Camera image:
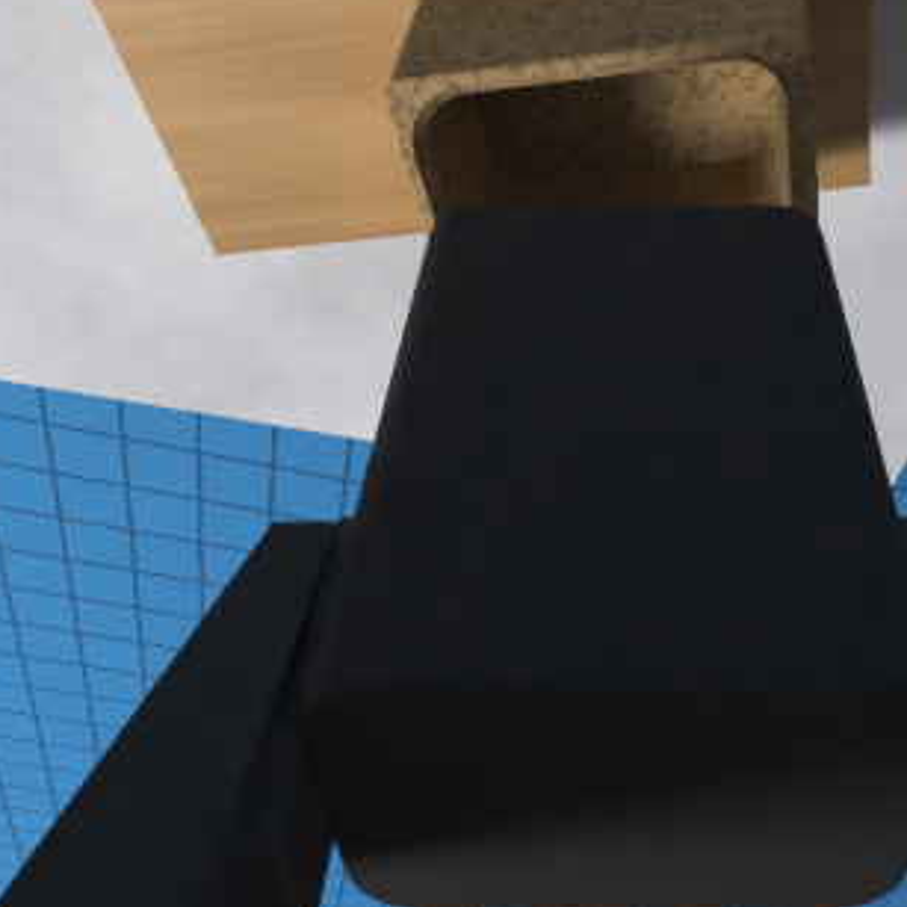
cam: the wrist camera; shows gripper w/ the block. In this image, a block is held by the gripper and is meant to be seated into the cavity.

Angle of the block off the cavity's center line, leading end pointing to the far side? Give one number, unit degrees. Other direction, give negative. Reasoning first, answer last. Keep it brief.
If it were straight, the block would be seen about 38° from end-on
It's seen about 34° from end-on
Its tail end leans 38 - 34 = 4° to the near side, so its leading end points to the far side
Final answer: +4
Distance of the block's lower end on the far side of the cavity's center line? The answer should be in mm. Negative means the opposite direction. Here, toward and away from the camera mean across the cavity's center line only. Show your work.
Leading end at (626, 316), cavity at (614, 195)
Gap along the axis ≈ 28.4 mm
Pushed straight in, it lands at (630, 204)
Its miss has a component of 8.7 px to the far side
Scale that way ≈ 5.49 px/mm
Offset = 8.7 / 5.49 = 1.6 mm
Final answer: +1.6
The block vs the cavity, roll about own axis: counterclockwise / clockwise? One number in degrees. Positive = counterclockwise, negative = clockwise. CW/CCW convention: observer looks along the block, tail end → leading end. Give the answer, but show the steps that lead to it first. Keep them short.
Across its leading end, its midline runs from (442, 316) to (810, 316)
Matched to the cavity, that would run from (447, 337) to (811, 295)
So it's rolled about 8° clockwise
Final answer: -8
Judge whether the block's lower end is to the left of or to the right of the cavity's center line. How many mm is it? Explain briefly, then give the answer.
Leading end at (626, 316), cavity at (614, 195)
Gap along the axis ≈ 28.4 mm
Pushed straight in, it lands at (630, 204)
Its miss has a component of 16.7 px right
Scale that way ≈ 6.36 px/mm
Offset = 16.7 / 6.36 = 2.6 mm
Final answer: right, 2.6 mm
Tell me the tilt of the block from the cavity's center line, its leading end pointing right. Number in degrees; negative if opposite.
-1
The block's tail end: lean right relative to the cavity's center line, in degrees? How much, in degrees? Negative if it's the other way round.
+1
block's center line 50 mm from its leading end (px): (626, 584)
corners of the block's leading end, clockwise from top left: (428, 207), (824, 207), (797, 411), (454, 411)
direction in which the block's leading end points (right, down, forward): [0.00, -0.65, 0.76]
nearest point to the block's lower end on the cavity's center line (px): (607, 306)
